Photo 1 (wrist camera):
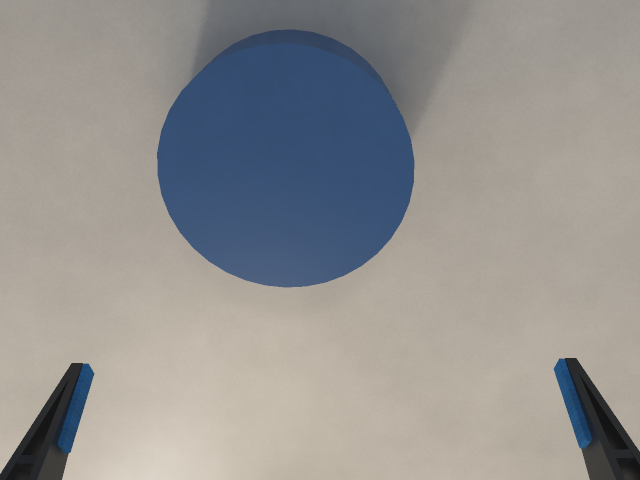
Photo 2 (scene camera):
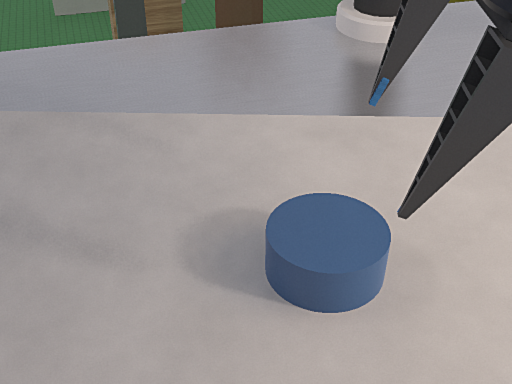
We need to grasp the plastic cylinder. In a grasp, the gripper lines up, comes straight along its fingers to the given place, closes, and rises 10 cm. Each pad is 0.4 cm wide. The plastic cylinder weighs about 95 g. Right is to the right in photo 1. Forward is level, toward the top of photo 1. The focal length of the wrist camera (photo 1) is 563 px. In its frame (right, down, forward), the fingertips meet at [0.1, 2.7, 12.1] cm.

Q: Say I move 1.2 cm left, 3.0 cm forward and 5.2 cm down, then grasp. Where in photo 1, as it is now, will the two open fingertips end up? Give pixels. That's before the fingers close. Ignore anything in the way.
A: [97, 156] and [461, 152]

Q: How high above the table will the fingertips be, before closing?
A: 2.1 cm

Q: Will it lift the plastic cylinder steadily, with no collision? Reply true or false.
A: true

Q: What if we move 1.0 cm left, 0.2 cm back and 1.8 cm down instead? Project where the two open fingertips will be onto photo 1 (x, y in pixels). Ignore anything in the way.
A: [80, 327] and [486, 322]

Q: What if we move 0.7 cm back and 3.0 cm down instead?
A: [136, 314] and [509, 310]
